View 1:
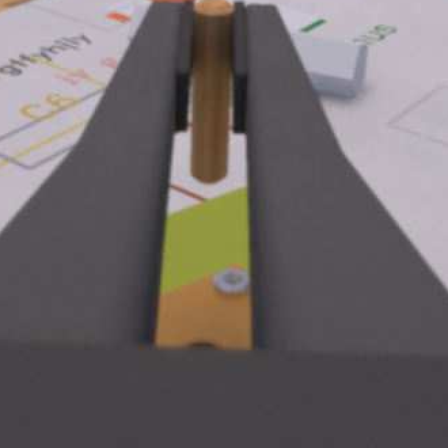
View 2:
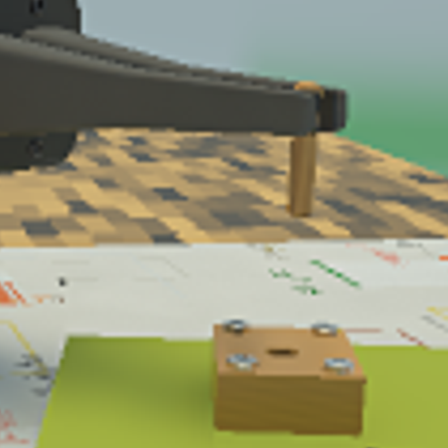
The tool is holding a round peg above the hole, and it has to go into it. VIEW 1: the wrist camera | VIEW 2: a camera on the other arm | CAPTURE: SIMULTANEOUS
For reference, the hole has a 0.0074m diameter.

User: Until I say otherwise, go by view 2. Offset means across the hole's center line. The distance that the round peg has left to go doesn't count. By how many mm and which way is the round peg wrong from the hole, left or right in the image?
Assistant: 1.9 mm right

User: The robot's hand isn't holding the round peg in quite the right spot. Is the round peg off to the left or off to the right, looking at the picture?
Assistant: It's off to the right.

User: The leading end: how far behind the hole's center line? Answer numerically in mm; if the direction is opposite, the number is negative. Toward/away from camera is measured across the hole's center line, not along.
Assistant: -1.3

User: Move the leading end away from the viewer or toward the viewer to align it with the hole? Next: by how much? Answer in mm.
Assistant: Away, 1.3 mm

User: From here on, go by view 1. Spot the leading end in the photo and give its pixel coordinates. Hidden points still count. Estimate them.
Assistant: [208, 177]

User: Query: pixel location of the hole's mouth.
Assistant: [202, 354]

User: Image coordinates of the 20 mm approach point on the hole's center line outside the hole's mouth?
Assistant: [205, 250]

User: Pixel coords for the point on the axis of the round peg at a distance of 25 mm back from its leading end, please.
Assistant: [213, 26]

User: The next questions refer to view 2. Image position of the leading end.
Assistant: [299, 216]

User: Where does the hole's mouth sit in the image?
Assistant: [281, 351]

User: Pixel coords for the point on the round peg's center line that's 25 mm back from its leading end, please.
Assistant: [307, 100]

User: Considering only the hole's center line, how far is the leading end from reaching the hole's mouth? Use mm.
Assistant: 31.6 mm

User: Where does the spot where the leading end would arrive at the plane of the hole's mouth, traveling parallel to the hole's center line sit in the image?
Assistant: [289, 353]

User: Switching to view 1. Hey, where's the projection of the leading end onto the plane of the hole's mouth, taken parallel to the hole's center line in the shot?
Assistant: [203, 345]
